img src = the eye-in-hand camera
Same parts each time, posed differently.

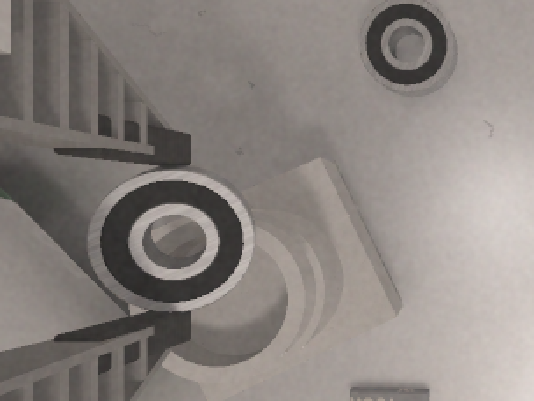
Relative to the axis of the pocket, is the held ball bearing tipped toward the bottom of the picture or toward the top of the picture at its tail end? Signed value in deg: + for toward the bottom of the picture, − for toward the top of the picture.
11
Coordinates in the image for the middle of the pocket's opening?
[218, 300]
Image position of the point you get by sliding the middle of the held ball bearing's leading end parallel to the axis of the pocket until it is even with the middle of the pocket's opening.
[190, 231]

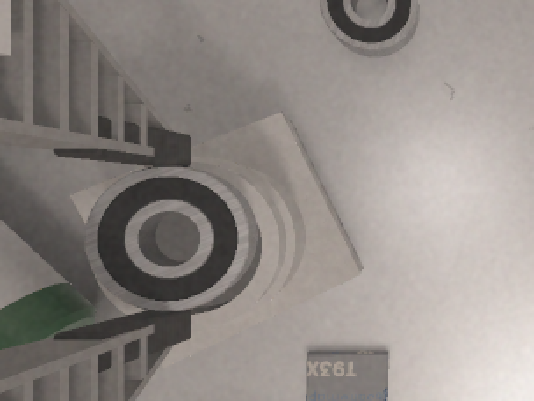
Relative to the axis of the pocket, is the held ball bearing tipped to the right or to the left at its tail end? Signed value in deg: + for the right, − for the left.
1
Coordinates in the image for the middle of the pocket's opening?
[188, 246]
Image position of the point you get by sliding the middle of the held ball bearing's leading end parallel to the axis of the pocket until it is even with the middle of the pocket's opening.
[185, 235]

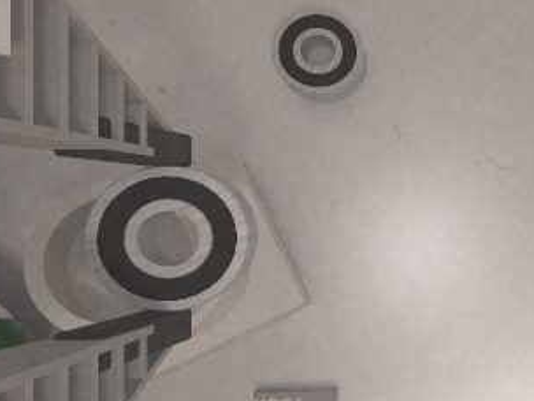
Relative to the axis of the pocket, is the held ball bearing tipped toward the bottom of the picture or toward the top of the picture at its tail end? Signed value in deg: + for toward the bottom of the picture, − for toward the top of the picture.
8
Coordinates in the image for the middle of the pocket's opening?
[120, 258]
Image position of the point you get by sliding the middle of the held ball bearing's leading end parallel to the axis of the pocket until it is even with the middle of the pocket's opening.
[199, 241]

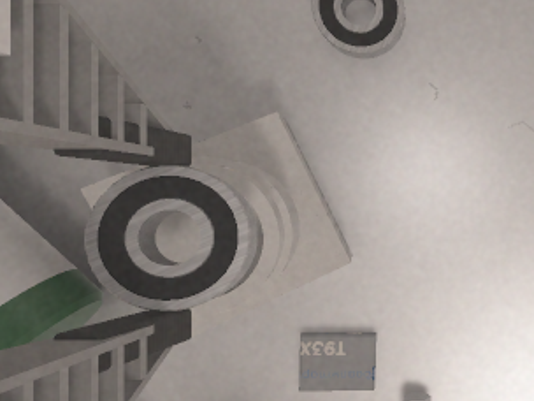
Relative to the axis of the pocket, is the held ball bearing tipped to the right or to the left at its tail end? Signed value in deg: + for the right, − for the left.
0
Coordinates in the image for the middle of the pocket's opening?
[196, 239]
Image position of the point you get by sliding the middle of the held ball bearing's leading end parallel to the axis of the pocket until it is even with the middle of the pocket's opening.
[201, 231]

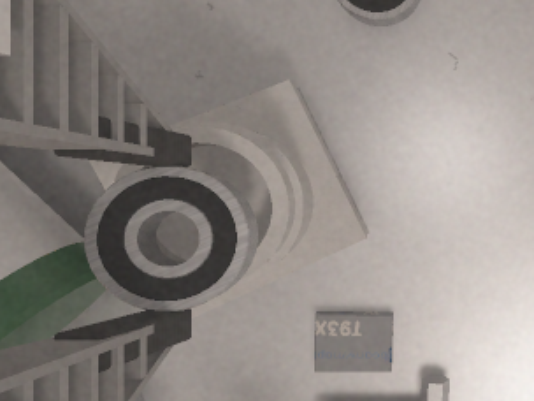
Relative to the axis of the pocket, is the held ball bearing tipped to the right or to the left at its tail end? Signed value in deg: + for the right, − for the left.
0
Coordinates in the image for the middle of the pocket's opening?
[202, 208]
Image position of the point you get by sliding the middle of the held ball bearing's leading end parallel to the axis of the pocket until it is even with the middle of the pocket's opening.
[195, 233]

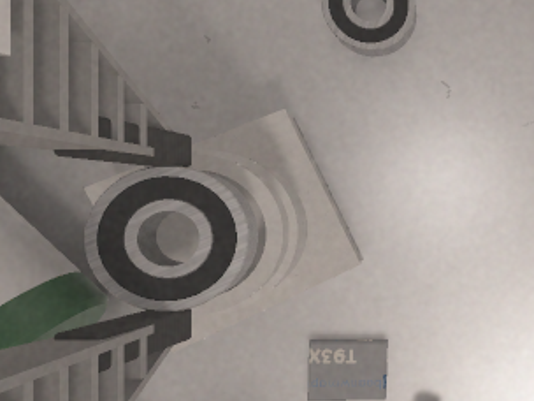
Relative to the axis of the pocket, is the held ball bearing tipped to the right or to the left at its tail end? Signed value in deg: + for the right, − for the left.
0
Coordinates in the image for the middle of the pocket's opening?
[196, 234]
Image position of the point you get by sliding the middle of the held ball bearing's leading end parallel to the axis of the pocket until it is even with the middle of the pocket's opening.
[196, 234]

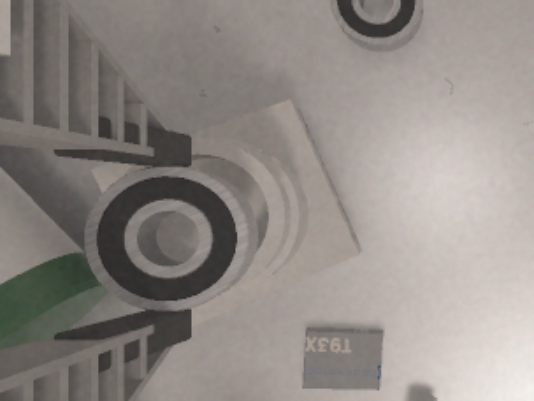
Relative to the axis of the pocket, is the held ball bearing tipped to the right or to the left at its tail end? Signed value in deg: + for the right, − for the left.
0
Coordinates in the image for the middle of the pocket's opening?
[200, 217]
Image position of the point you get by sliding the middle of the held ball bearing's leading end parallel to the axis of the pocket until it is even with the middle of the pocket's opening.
[200, 233]

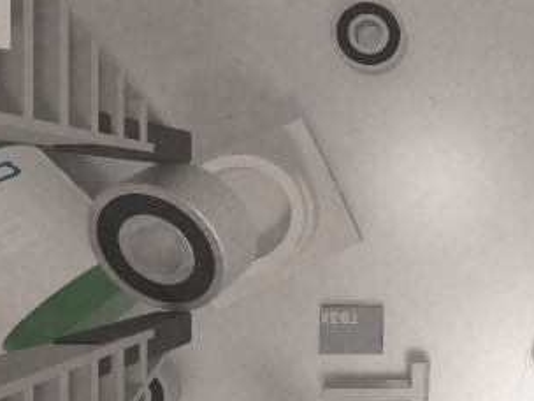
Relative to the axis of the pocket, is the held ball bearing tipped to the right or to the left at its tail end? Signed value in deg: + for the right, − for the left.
-21
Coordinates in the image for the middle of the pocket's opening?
[240, 214]
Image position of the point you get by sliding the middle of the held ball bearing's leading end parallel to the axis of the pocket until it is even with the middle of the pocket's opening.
[246, 220]
